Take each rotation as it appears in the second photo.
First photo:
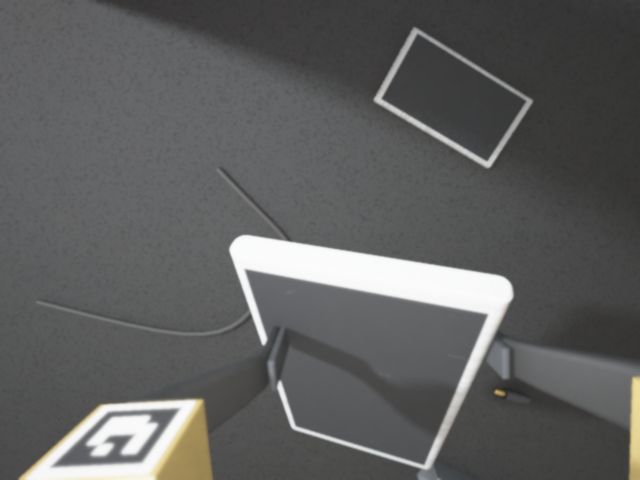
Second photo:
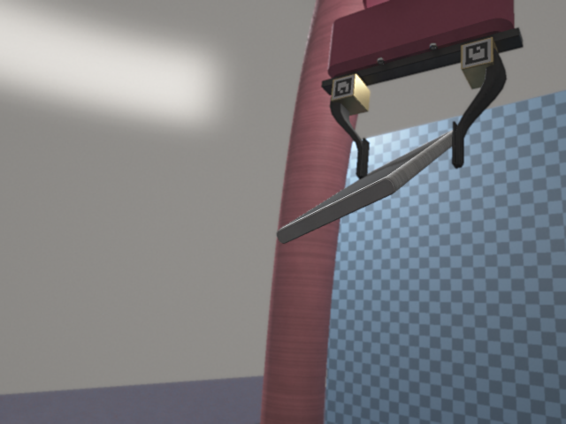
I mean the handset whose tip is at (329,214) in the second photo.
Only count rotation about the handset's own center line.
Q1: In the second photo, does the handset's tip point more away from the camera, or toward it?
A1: toward

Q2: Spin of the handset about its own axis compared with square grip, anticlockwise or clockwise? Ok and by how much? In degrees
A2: anticlockwise, 18.0°
